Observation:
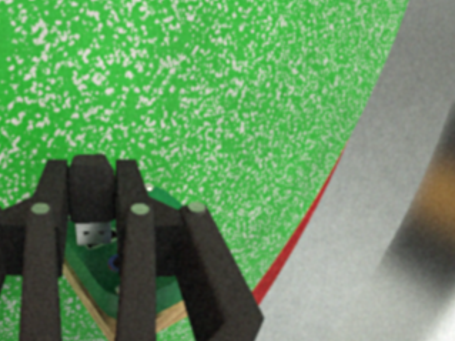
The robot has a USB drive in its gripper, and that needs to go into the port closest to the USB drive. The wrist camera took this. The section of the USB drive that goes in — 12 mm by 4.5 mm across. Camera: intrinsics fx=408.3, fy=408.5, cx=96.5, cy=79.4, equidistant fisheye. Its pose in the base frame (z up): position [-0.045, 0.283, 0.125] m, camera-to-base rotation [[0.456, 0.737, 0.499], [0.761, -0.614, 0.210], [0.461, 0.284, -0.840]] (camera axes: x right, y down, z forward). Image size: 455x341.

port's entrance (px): (101, 238)
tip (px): (94, 240)
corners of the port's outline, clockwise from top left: (83, 240), (113, 228), (120, 236), (89, 248)
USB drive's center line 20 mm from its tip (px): (91, 196)
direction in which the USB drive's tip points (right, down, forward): [0.04, 0.93, 0.36]
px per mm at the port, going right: 2.7
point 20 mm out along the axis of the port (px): (98, 195)
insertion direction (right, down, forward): [0.05, 0.94, 0.35]
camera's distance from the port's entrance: 15.3 cm
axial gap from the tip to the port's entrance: 2.7 mm
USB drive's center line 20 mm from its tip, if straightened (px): (91, 195)
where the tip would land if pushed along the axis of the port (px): (95, 245)
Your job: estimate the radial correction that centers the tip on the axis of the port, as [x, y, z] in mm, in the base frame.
[1.8, 3.4, -2.1]
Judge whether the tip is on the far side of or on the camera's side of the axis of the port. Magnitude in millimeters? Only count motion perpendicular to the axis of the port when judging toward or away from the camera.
3.5 mm to the camera's side
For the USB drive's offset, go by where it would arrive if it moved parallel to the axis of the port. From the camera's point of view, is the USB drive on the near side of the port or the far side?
The near side.
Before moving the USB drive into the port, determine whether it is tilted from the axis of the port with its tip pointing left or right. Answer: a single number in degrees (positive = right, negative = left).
-0.5
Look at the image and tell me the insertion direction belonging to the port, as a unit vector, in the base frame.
[0.89, -0.46, 0.00]
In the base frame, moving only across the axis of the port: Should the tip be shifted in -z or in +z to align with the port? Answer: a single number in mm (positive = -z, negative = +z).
2.1
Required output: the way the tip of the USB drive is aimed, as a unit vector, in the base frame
[0.89, -0.46, -0.02]
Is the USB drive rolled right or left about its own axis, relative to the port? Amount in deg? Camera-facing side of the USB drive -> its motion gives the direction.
27.5 deg left
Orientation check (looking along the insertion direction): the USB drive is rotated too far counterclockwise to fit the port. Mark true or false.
False
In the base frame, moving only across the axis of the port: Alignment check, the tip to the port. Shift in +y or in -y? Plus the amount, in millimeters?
3.4 mm +y
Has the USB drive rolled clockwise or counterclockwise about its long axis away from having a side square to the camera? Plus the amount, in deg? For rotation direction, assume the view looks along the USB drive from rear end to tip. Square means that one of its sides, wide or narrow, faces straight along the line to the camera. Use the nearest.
2.8 deg clockwise
